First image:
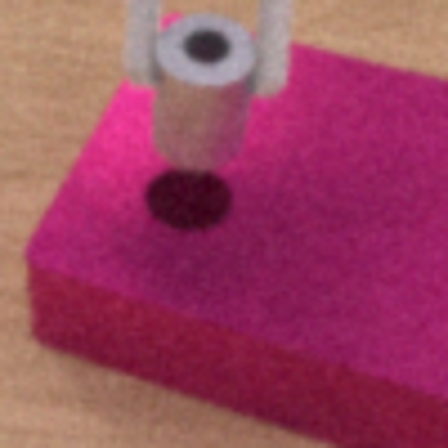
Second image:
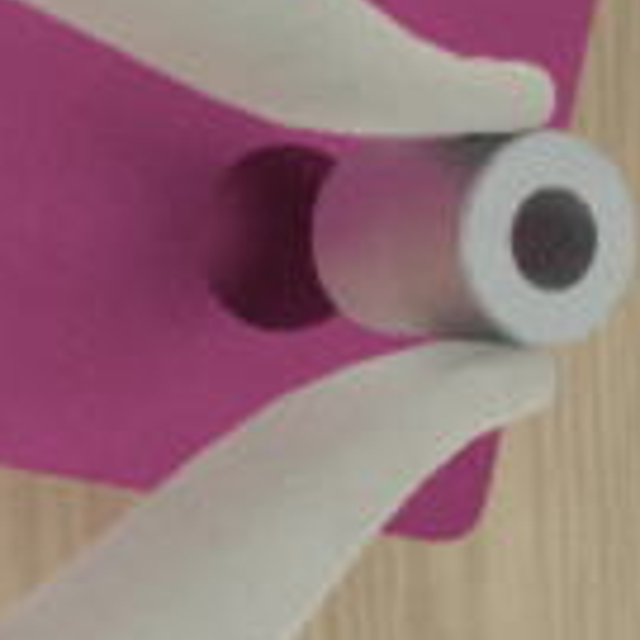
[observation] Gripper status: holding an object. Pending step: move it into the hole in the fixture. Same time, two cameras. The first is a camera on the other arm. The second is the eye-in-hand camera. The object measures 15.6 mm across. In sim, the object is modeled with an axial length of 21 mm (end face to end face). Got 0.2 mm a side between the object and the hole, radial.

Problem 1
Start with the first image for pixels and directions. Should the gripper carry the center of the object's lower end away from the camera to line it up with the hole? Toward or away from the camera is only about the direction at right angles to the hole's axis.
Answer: yes
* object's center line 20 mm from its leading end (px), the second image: (545, 238)
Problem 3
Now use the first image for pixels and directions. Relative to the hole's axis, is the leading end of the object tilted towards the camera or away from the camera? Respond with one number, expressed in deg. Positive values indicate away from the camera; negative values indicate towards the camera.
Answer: 5.0
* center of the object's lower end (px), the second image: (399, 234)
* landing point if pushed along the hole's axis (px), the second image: (306, 227)
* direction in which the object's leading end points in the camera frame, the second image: [-0.63, 0.02, 0.77]
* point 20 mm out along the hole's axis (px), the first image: (194, 116)
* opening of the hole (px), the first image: (188, 197)
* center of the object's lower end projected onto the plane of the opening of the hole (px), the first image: (192, 205)
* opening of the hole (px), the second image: (287, 237)
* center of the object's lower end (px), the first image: (198, 135)
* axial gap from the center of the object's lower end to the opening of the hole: 17 mm
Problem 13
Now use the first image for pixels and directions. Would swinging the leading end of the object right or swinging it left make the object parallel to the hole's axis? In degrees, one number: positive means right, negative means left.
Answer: 0.7
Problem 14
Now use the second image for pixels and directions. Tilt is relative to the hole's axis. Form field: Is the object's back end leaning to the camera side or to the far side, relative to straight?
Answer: The back end leans 4.8° to the far side.
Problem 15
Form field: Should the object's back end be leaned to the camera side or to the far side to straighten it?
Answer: The back end should be leaned 4.8° to the camera side.
